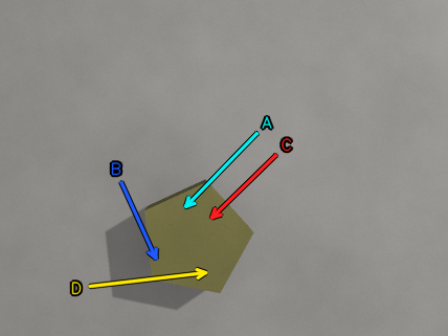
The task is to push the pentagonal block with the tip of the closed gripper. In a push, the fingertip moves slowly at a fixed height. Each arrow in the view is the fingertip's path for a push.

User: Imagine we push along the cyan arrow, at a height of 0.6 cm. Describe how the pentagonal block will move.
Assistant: It slides, and turns counterclockwise by about 30° (seen from above).
